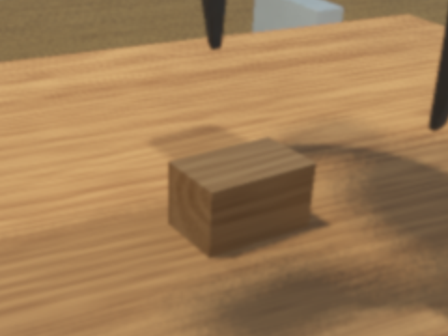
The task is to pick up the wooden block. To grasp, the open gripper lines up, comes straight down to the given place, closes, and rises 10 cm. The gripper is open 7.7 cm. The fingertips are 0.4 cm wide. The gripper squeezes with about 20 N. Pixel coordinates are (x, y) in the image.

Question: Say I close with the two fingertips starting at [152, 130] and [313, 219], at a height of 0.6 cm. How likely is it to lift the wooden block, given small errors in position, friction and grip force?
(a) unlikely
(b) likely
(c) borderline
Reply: c
